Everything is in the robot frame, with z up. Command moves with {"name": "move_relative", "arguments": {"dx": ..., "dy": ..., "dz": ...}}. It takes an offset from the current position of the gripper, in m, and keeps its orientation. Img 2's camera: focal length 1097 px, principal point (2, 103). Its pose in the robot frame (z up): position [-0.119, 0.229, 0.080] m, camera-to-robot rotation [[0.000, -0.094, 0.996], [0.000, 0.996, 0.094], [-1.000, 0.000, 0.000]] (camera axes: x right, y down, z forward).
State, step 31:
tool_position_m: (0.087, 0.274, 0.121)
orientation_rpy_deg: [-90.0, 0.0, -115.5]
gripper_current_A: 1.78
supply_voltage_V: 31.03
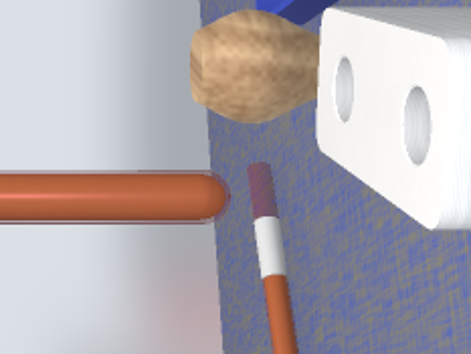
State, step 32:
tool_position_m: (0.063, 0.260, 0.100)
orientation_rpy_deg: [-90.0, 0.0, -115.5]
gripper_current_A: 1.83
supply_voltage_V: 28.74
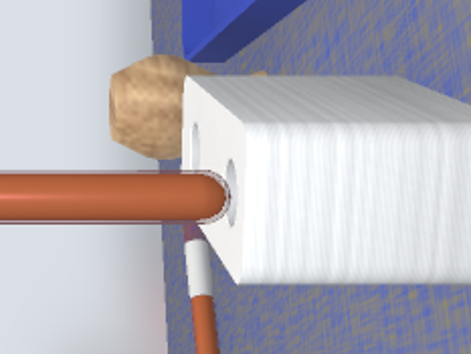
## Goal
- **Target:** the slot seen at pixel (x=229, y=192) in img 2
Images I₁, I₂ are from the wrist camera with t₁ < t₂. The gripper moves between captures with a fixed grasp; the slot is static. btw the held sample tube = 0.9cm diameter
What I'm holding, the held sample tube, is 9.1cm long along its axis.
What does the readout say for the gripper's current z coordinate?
0.100
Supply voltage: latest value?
28.74 V
